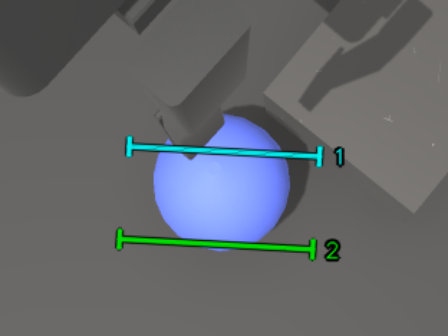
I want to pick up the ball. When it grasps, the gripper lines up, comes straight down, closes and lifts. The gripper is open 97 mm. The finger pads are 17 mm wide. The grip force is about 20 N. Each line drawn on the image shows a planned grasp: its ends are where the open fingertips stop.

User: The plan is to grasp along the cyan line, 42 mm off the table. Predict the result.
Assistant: It's held firmly, and lifts cleanly.
